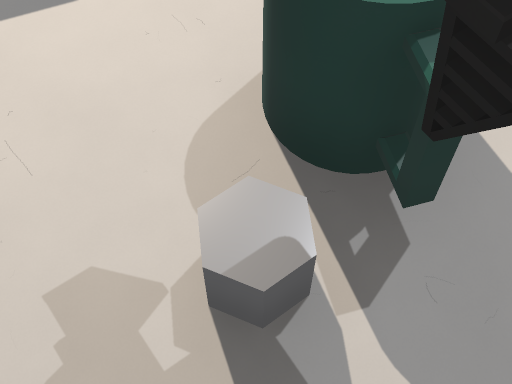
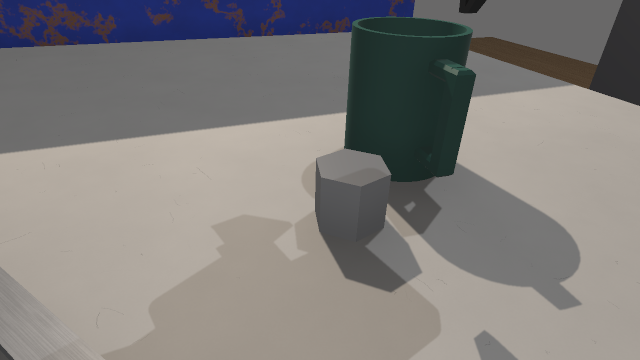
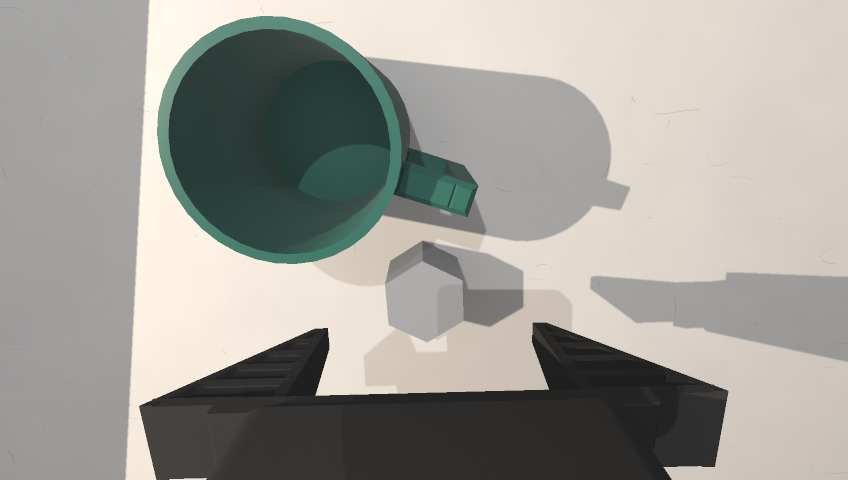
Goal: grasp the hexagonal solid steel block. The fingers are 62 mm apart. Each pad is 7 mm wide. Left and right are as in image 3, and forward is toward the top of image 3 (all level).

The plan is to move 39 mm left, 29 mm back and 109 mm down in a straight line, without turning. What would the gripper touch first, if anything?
The hexagonal solid steel block
